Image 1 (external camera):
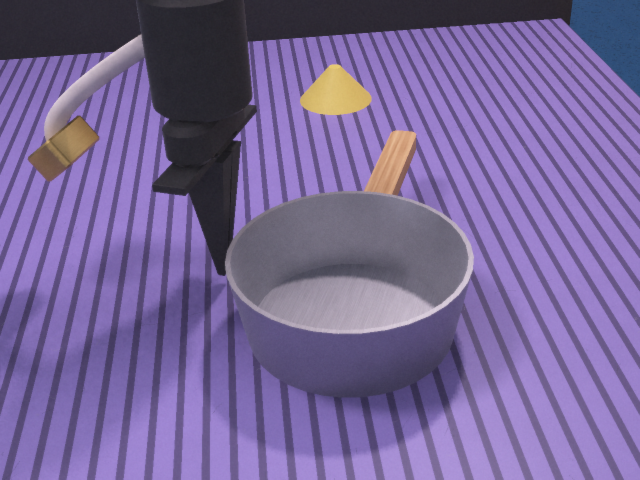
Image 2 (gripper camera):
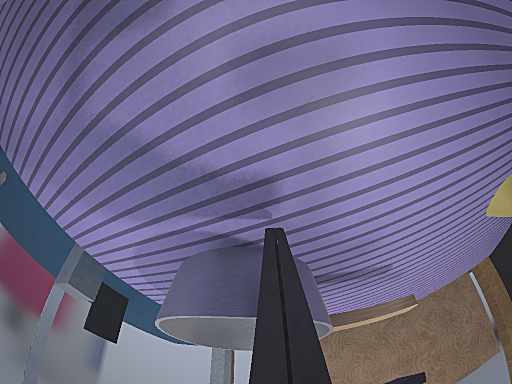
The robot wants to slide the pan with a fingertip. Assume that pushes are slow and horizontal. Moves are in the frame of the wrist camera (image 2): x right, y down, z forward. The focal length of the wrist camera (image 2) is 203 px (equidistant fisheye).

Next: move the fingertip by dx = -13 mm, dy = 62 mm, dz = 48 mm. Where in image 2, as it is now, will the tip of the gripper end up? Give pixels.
[255, 283]

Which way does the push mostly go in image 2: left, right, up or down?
down

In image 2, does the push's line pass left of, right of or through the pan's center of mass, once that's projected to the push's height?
Through it

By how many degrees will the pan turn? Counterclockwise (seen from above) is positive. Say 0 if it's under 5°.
0

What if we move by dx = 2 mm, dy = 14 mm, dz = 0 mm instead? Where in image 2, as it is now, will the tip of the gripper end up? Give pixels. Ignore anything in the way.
[276, 249]

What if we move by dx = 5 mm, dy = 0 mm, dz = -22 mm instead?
[285, 237]
